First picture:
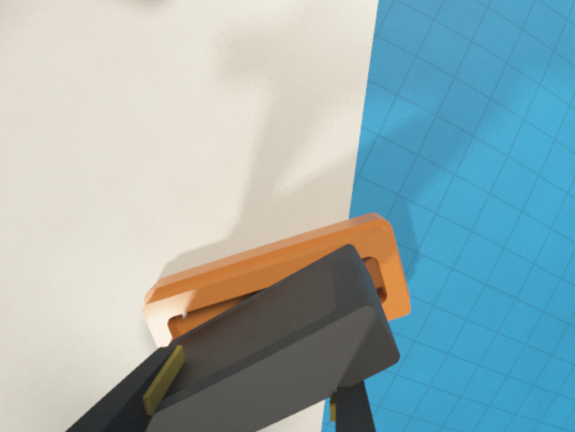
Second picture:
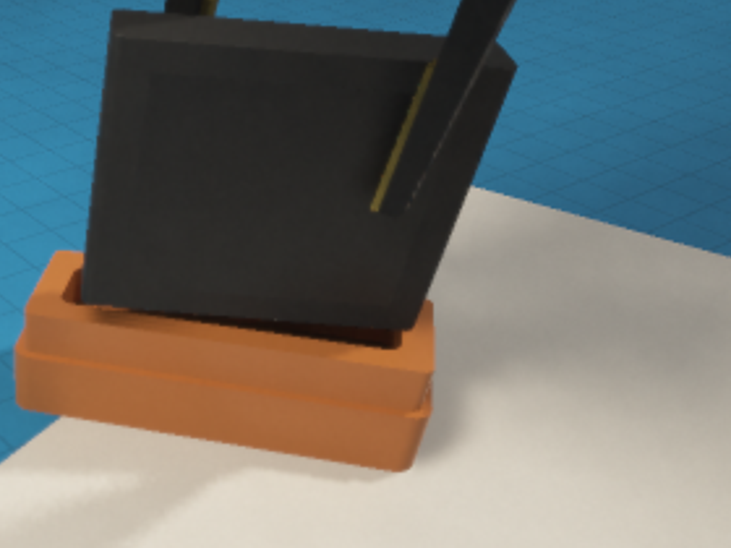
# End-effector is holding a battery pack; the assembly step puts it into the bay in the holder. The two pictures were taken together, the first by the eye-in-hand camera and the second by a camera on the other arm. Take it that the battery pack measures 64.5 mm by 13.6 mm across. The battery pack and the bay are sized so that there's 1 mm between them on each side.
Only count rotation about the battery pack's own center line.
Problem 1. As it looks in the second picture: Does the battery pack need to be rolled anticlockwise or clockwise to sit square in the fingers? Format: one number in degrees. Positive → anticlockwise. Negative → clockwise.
-28

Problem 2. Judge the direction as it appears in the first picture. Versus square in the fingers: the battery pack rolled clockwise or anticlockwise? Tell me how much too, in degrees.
anticlockwise, 28°

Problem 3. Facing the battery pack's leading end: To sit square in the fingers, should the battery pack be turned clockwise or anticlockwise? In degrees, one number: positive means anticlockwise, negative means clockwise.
28

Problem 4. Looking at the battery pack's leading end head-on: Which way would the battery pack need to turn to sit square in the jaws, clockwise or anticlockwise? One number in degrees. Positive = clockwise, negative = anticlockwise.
-28

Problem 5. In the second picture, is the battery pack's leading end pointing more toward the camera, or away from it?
away
